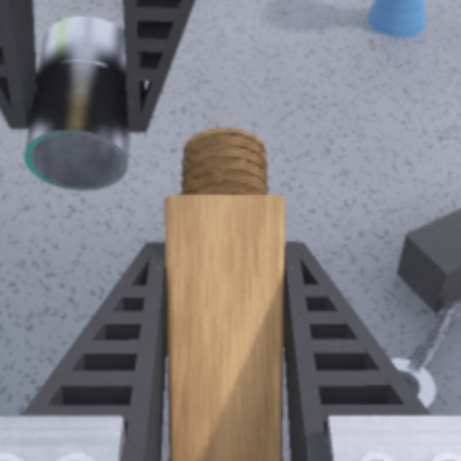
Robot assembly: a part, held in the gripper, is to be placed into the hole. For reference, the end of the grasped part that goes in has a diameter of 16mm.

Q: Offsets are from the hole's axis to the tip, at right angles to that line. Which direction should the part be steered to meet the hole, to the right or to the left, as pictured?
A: It should be steered to the left.
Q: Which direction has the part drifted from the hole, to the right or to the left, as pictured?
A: It has drifted to the right.
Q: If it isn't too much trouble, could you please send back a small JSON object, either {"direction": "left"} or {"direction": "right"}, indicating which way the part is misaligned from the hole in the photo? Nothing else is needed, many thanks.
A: {"direction": "right"}
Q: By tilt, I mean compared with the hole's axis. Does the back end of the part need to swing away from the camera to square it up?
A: No
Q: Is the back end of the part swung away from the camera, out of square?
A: Yes
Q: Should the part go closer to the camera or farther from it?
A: Farther
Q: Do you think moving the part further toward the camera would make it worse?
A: Yes
